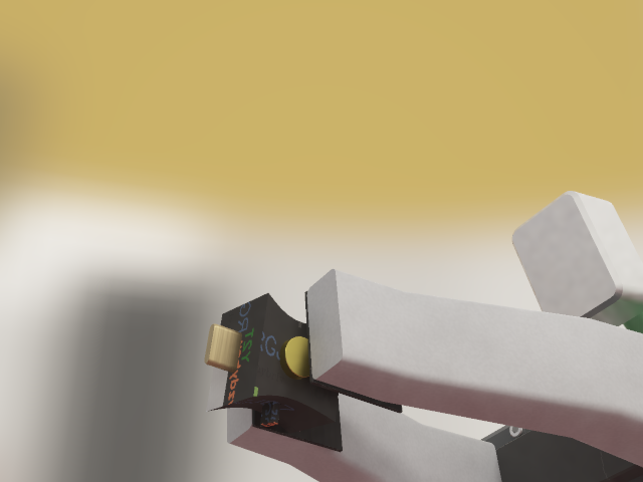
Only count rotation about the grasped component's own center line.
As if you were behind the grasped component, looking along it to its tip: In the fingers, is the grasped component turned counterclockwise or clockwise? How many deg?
16° counterclockwise
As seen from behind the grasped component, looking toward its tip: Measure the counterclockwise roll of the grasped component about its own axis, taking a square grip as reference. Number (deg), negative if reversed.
16
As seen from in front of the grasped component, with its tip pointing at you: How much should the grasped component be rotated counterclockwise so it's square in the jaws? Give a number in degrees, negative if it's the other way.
16
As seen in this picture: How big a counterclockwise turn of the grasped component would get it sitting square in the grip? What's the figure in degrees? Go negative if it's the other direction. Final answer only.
16
